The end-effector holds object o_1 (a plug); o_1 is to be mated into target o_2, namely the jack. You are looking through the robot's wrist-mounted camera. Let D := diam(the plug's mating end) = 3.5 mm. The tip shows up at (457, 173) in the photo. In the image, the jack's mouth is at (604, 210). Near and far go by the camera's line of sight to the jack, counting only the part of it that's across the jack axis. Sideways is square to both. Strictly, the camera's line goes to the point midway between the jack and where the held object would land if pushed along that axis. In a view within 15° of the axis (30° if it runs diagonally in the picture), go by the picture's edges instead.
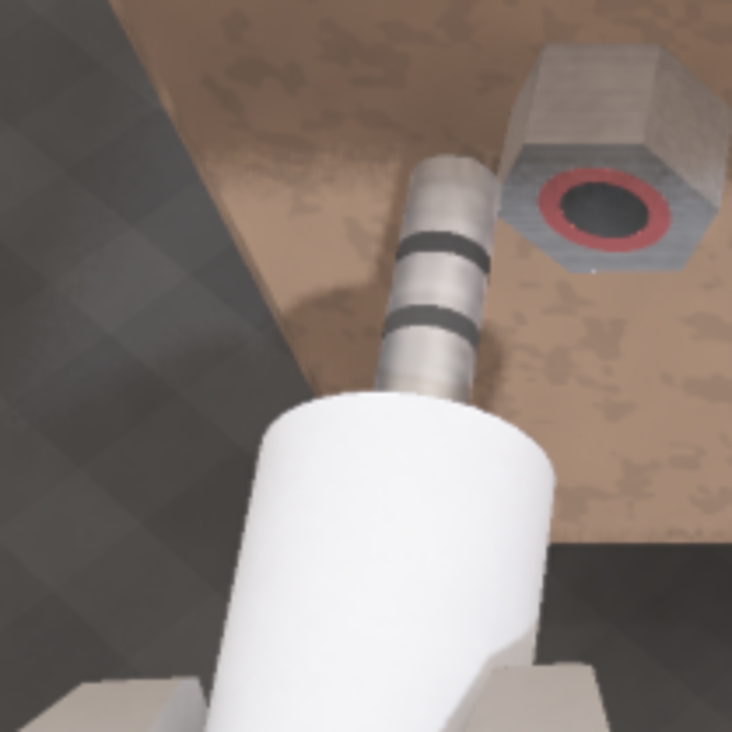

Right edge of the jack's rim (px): (649, 219)
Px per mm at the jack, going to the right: 24.8
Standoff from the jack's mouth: 1.2 mm
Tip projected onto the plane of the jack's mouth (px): (462, 150)
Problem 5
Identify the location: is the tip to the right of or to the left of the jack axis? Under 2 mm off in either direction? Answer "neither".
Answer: Left
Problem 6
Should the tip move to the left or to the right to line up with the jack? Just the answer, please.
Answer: Right
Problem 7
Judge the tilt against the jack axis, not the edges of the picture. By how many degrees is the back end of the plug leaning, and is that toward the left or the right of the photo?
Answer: 3°, toward the right.
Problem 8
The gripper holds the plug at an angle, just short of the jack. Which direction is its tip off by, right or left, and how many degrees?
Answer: Left, 3 degrees
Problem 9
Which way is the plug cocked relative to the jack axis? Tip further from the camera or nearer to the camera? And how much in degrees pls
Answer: 1 degree nearer
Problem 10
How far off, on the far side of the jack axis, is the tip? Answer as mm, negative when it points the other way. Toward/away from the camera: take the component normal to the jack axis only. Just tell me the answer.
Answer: -1.8
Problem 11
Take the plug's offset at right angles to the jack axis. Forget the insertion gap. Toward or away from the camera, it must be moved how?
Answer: Away from the camera
